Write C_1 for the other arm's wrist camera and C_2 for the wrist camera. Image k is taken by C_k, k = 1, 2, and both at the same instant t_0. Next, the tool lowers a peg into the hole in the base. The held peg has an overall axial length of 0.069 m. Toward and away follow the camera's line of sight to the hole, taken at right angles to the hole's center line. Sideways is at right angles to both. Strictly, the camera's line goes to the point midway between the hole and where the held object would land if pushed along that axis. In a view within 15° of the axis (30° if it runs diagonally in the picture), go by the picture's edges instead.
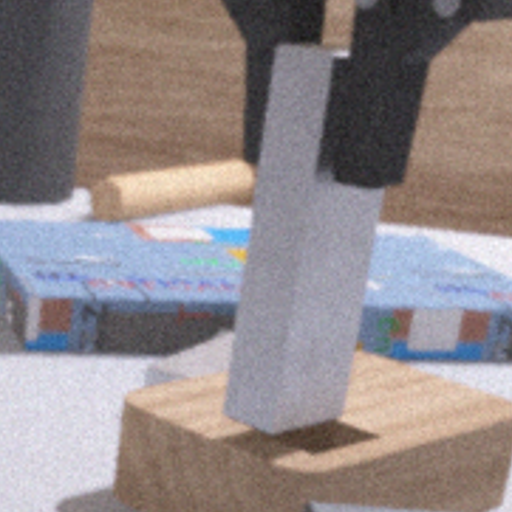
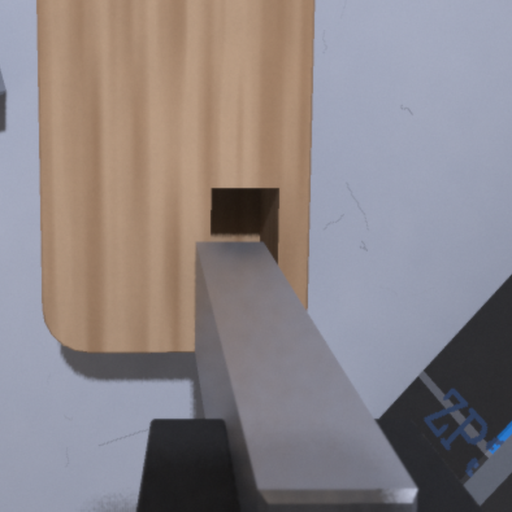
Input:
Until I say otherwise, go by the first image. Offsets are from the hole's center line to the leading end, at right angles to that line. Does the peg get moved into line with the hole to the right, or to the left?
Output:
right

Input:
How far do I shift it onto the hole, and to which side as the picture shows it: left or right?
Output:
8 mm to the right

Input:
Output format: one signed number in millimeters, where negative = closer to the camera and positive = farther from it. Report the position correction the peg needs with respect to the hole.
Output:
5
